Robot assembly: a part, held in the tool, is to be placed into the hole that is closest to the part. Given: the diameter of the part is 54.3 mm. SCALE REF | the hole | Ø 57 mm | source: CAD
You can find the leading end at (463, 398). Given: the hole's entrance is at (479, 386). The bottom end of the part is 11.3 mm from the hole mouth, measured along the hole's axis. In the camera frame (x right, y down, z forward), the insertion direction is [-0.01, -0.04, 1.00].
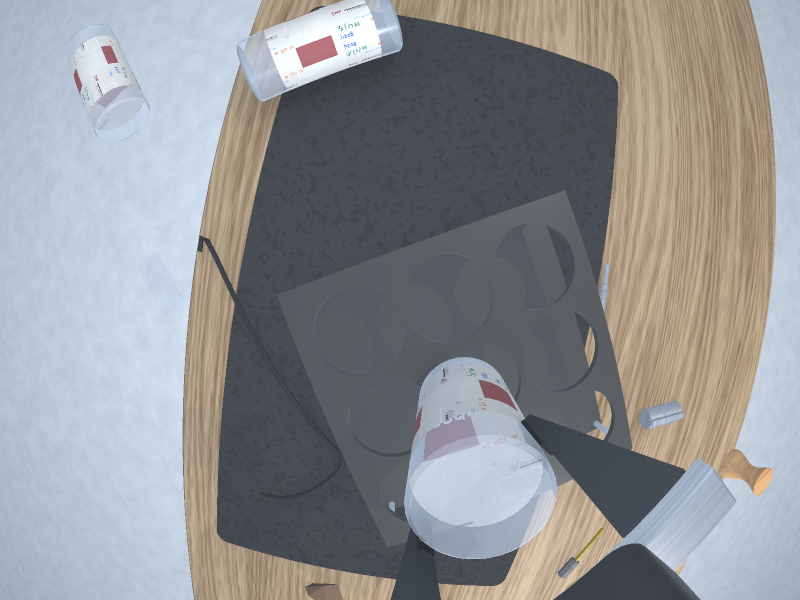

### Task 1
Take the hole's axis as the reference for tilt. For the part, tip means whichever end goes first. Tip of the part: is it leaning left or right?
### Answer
Right.

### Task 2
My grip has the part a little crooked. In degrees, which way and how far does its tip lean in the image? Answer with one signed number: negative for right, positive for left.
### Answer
-6.4°

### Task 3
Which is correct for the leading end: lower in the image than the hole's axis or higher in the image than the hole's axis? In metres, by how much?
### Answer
Lower, 0.0043 m

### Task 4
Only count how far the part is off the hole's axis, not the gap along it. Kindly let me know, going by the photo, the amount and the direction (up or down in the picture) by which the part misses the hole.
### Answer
Down, 4.3 mm

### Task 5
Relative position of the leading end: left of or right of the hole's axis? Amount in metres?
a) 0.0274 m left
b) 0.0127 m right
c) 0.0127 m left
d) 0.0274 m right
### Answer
c

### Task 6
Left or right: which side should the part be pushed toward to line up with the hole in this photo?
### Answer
right

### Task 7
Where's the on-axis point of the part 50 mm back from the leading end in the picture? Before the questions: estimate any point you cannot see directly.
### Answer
(469, 430)

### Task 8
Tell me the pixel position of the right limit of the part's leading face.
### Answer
(502, 398)

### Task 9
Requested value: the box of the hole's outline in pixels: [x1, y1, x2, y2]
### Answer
[436, 343, 520, 426]

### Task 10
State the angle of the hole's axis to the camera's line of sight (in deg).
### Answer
20.9°

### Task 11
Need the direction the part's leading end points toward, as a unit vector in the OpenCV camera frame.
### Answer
[0.10, -0.05, 0.99]

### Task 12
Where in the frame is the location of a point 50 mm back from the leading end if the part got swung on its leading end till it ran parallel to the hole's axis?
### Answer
(480, 429)

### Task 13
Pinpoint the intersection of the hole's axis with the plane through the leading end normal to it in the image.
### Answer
(483, 391)

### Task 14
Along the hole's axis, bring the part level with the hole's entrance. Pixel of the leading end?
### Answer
(460, 393)
